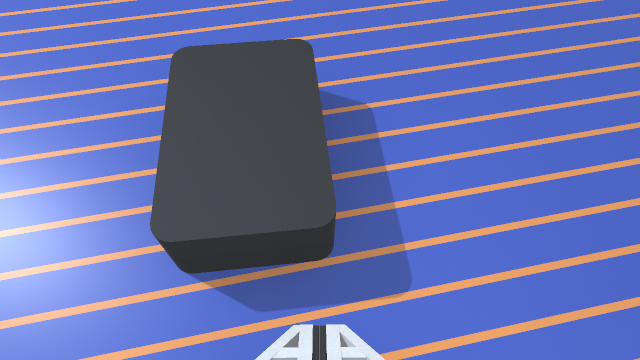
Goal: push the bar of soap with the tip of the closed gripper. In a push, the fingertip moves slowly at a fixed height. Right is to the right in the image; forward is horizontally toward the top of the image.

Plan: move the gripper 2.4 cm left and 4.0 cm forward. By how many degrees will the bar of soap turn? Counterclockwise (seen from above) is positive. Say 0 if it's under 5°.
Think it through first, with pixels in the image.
The push goes from (319, 349) to (240, 213).
In the image, it goes mostly up.
The center of mass is at (248, 145).
The push's line passes left of the center of mass.
Pushing up, left of the center of mass, turns it clockwise.
Answer: -8

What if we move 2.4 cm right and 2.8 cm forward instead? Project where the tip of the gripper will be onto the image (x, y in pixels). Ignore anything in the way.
(402, 249)

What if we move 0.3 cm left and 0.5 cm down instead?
(307, 353)
